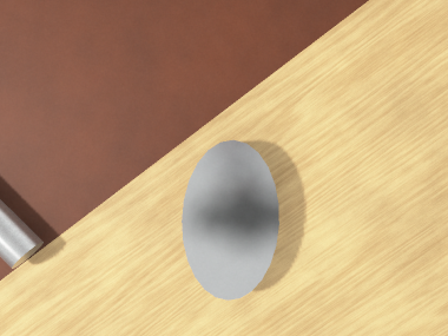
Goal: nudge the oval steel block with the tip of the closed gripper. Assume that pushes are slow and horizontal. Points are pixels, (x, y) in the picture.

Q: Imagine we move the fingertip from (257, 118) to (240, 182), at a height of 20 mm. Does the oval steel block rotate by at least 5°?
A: No
